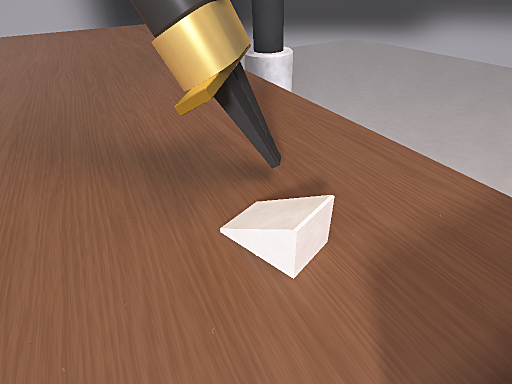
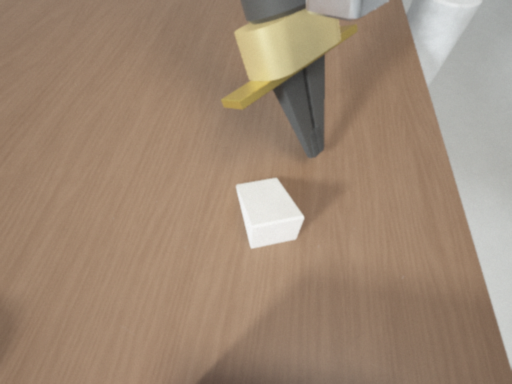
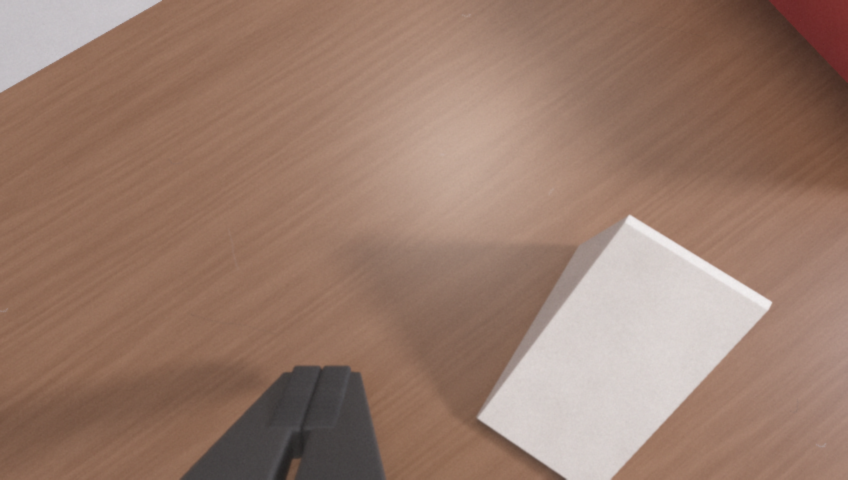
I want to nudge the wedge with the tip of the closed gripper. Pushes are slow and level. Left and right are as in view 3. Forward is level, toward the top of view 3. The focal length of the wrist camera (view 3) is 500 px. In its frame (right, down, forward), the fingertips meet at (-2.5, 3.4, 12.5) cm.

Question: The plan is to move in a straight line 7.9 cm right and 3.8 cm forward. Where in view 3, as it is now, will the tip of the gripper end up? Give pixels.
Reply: (625, 230)

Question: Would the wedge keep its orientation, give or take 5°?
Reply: No

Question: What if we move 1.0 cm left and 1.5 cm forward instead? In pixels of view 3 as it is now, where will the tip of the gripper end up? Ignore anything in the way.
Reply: (284, 317)

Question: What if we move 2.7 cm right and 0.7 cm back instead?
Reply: (432, 406)

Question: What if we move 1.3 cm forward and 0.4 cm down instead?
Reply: (328, 325)
